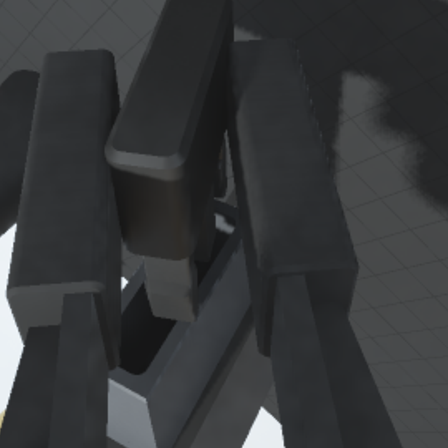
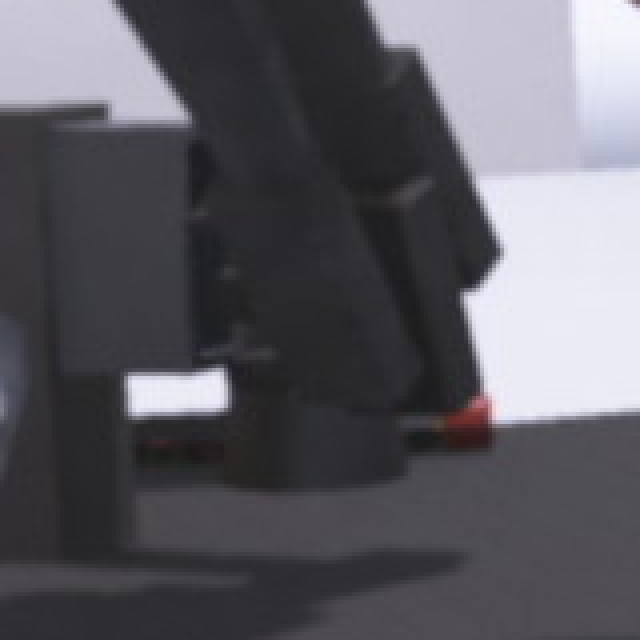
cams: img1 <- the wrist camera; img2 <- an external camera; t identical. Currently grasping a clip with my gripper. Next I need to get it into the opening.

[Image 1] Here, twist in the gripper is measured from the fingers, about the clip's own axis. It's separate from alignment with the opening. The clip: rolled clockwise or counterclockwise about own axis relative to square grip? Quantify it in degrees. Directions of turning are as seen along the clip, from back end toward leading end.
clockwise, 16°
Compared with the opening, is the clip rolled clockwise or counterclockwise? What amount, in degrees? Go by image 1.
counterclockwise, 17°
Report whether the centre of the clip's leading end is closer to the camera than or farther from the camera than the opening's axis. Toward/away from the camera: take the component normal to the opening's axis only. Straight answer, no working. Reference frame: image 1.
farther
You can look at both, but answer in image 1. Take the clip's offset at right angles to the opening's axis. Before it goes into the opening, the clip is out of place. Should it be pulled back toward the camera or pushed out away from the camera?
Pulled back
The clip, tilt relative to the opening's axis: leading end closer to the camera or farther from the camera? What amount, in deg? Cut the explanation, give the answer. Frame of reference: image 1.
0°
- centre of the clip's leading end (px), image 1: (192, 245)
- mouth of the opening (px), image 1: (172, 281)
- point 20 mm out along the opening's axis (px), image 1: (162, 205)
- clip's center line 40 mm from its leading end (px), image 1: (176, 68)
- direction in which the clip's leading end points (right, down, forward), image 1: [0.04, 0.74, 0.67]
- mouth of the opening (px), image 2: (210, 247)
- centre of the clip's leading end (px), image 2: (217, 295)
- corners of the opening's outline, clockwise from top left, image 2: (185, 141), (220, 136), (234, 350), (199, 358)
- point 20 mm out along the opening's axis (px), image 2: (319, 247)
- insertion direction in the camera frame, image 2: [-0.81, -0.03, 0.59]
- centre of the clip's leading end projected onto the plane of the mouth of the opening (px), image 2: (214, 295)
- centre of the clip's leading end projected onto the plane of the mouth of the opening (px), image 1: (192, 248)
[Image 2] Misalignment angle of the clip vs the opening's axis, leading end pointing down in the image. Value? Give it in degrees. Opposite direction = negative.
0
